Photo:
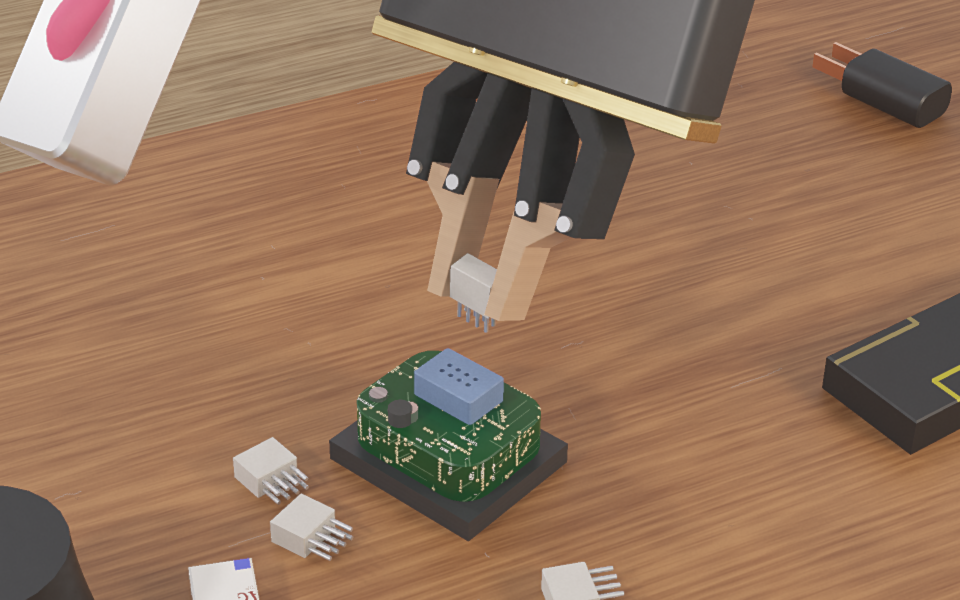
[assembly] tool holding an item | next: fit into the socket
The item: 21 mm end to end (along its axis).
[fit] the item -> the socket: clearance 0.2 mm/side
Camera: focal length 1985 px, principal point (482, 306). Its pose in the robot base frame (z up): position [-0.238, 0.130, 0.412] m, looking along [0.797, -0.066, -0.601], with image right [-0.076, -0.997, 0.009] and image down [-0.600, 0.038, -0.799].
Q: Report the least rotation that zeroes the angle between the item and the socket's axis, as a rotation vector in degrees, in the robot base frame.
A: [-1, 6, 0]

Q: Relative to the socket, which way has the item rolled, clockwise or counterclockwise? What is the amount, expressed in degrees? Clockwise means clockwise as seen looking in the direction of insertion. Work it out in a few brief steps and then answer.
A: Across its tip, its midline runs from (461, 312) to (490, 328)
Matched to the socket, that would run from (461, 311) to (490, 329)
So it's rolled about 2° counterclockwise
So: counterclockwise, 2°

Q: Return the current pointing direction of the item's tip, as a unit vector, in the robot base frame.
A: [0.10, 0.02, -1.00]

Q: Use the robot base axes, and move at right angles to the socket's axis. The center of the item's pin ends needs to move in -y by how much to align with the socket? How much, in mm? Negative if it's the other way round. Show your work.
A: Move right ≈ -5.2 mm, along [-0.07, -1.00, 0.00]
Move away from the camera ≈ -11.8 mm, along [1.00, -0.07, 0.00]
y: -5.2 × -1.0 + -11.8 × -0.07 = 6.0 mm
So: -6.0

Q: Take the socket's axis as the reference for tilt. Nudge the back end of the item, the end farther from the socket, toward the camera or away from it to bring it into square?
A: Away from it

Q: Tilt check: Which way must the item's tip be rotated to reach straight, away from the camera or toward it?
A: The tip must be rotated 5° toward the camera.

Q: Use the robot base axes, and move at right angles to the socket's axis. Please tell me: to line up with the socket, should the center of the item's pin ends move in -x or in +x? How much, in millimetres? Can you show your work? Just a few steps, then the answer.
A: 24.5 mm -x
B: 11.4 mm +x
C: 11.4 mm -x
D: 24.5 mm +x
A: Move right ≈ -5.2 mm, along [-0.07, -1.00, 0.00]
Move away from the camera ≈ -11.8 mm, along [1.00, -0.07, 0.00]
x: -5.2 × -0.07 + -11.8 × 1.0 = -11.4 mm
So: C

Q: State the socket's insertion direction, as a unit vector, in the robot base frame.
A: [0.00, 0.00, -1.00]

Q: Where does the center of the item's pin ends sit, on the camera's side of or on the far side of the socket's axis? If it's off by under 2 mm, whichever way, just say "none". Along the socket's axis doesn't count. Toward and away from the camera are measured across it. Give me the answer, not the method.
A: far side

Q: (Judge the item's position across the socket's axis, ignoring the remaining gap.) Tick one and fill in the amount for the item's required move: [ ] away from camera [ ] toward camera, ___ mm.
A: Toward camera, 11.8 mm
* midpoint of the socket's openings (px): (458, 374)
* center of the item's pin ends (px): (476, 320)
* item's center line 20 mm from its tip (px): (478, 271)
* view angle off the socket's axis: 51°
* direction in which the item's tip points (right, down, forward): [-0.04, 0.74, 0.67]
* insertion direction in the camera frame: [-0.01, 0.80, 0.60]
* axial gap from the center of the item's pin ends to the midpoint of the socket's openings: 11.8 mm
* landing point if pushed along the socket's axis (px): (475, 350)
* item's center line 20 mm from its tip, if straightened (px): (476, 267)
